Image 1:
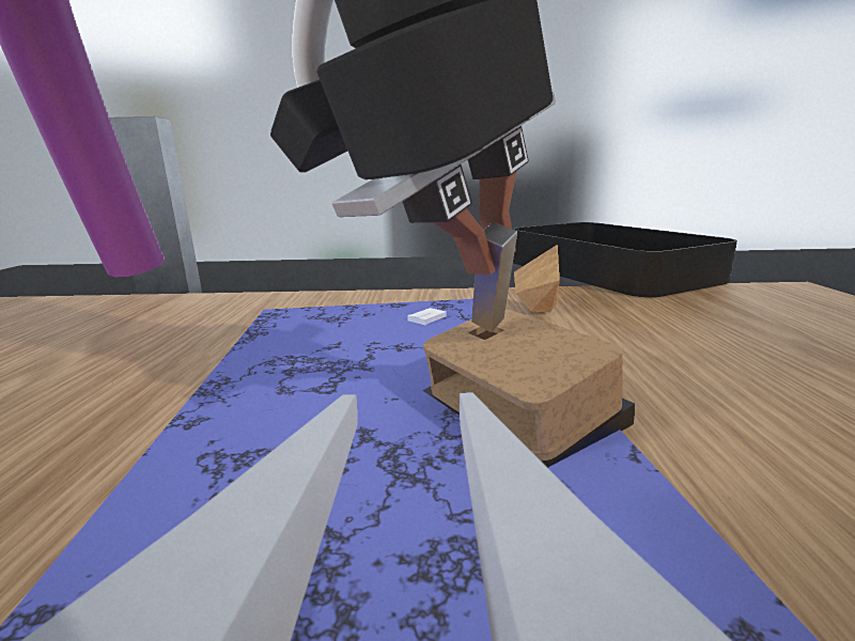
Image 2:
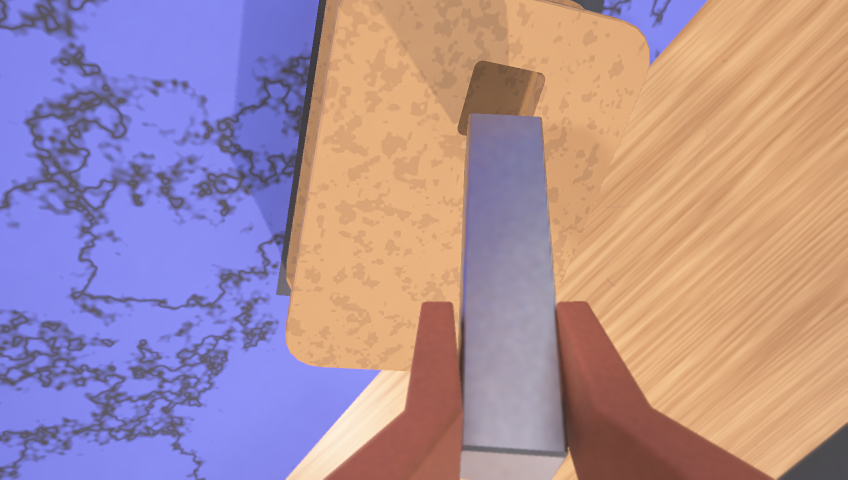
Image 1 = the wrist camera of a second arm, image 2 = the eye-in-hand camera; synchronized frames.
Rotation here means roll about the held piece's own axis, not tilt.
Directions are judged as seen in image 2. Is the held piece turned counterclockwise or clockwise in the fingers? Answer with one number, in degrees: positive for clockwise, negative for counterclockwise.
0
